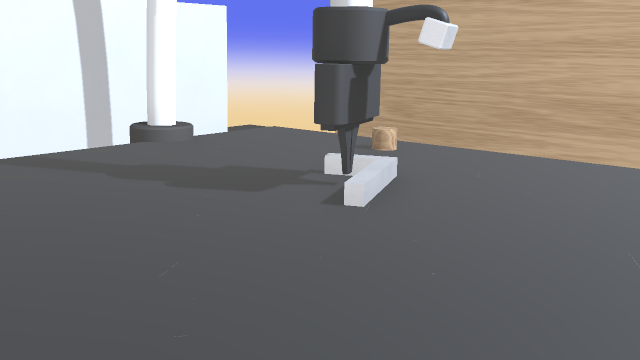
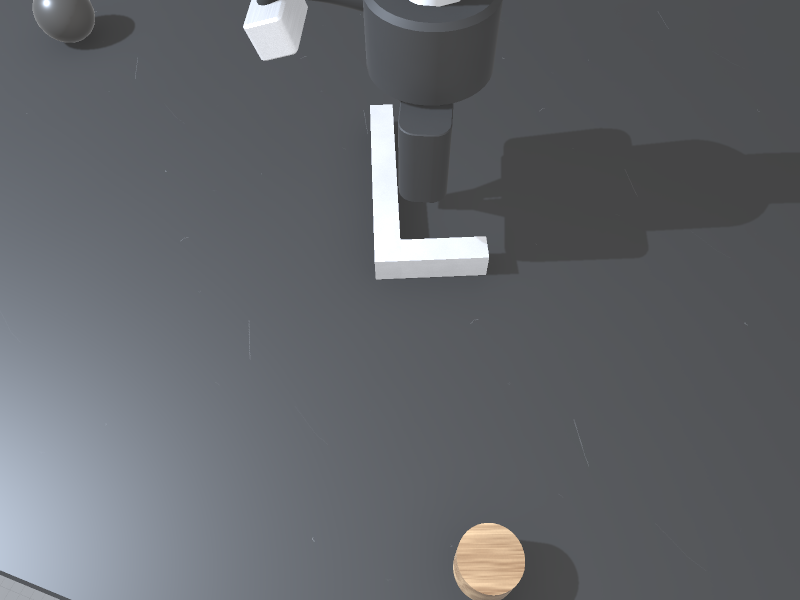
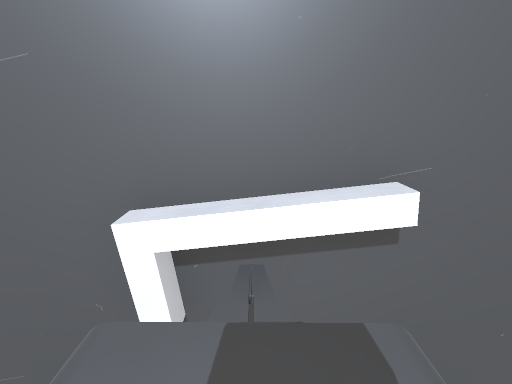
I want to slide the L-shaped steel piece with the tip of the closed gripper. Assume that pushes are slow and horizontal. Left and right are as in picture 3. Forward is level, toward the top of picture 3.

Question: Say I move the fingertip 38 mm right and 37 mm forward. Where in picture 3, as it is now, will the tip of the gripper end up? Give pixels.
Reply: (323, 205)

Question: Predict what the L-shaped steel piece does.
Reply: It slides, and turns counterclockwise by about 10° (seen from above).

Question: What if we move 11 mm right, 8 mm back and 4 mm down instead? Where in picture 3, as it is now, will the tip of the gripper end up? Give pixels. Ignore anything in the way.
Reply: (270, 275)

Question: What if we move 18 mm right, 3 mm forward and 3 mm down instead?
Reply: (283, 259)
